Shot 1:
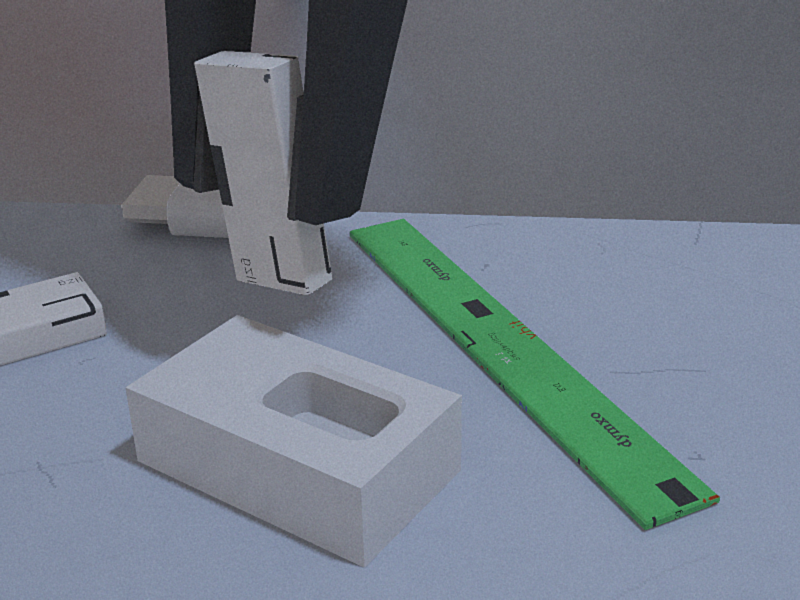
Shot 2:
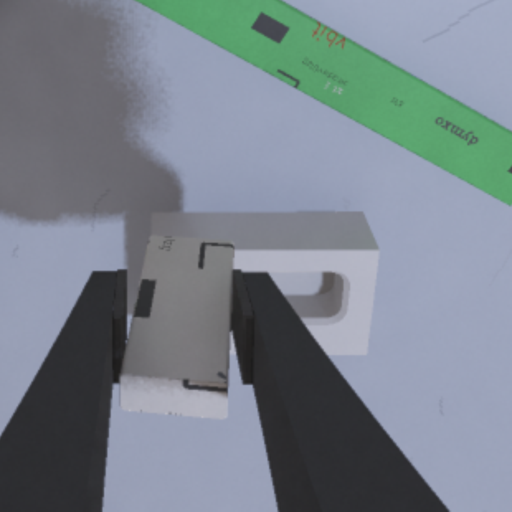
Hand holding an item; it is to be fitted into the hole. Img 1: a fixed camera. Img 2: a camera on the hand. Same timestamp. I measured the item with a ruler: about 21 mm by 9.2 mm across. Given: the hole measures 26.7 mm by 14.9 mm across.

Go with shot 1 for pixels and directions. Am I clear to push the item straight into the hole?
Not yet. Swing the item's back end 5 deg right and 4 deg towards the camera, pivoting on its tip. Move the item 7.7 mm right and 33.7 mm towards the camera. Then slide it straight in.

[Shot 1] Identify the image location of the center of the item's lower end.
(284,279)

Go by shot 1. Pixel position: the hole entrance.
(329,399)

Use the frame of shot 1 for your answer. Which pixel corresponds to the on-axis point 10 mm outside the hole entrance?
(327,356)

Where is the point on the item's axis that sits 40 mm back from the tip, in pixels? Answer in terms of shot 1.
(253,102)

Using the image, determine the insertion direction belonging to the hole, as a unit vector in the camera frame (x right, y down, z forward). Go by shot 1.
[0.02, 0.87, 0.50]

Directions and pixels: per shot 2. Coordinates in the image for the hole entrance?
(293,298)

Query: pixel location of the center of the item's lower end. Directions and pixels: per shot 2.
(191,253)

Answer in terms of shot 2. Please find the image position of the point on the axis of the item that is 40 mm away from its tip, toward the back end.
(177,365)

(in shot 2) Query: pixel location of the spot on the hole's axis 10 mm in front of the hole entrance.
(299,322)

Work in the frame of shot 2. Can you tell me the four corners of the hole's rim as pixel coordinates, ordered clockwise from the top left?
(243,275), (346,274), (341,321), (241,321)

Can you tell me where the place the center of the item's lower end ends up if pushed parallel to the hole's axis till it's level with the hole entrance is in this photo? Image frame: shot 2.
(189,232)

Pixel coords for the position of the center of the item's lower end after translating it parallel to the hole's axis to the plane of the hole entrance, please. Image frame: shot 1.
(287,316)
